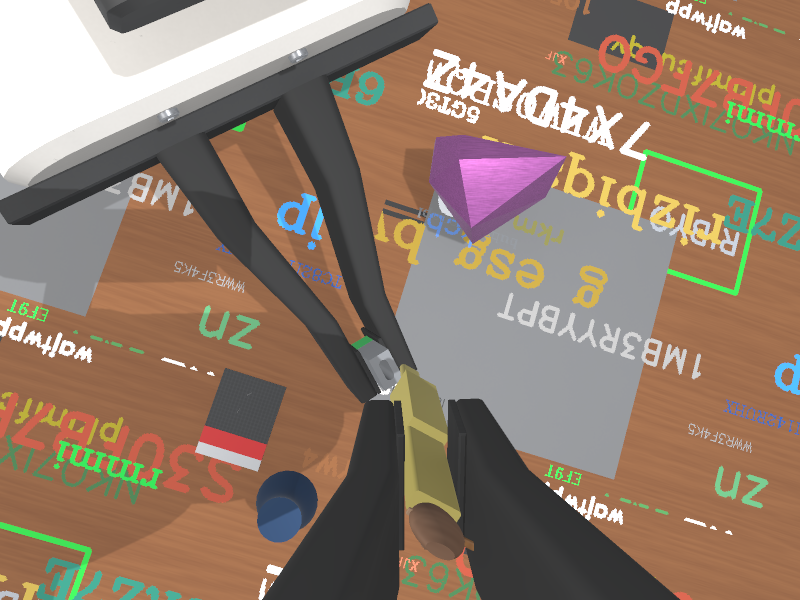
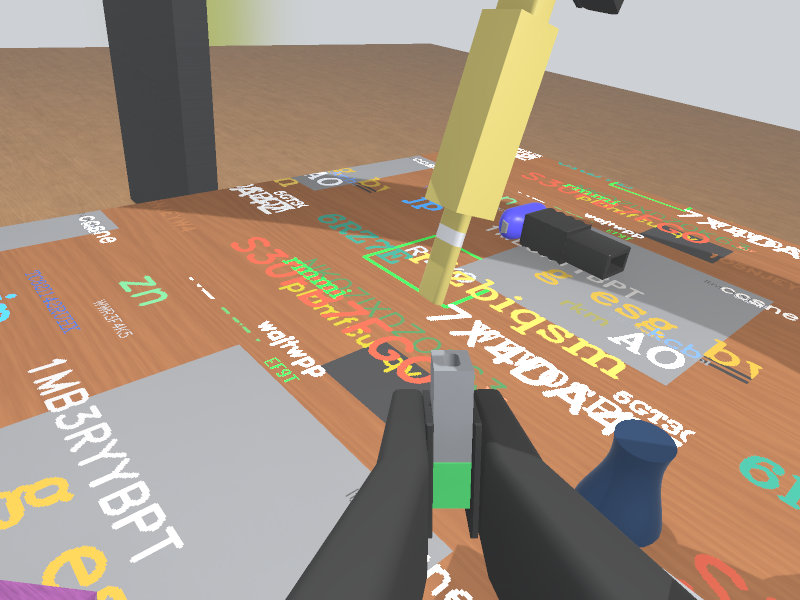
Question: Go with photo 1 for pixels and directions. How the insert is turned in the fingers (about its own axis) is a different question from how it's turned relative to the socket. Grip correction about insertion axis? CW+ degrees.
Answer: -31°
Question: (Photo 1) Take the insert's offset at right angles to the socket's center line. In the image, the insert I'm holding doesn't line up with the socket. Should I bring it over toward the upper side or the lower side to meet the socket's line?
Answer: lower
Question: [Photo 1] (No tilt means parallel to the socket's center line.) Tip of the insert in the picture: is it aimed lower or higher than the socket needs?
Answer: higher
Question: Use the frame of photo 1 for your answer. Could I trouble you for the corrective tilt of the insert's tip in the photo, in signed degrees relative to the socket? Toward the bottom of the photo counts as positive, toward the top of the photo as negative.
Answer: +6°
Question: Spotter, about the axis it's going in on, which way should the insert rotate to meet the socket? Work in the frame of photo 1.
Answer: Clockwise
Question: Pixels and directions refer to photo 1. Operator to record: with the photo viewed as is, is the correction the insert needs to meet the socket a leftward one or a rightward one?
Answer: Leftward
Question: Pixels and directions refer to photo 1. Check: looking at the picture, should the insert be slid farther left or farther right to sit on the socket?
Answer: Farther left
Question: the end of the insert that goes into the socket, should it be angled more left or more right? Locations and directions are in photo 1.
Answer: left
